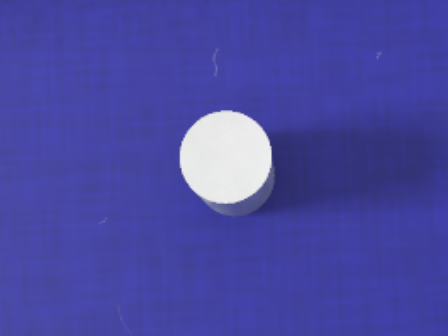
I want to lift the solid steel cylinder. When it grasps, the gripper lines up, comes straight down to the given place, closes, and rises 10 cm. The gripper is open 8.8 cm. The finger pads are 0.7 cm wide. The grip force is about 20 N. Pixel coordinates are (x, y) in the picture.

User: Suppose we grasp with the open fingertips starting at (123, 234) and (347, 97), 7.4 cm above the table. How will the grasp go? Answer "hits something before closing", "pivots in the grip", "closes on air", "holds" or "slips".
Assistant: holds
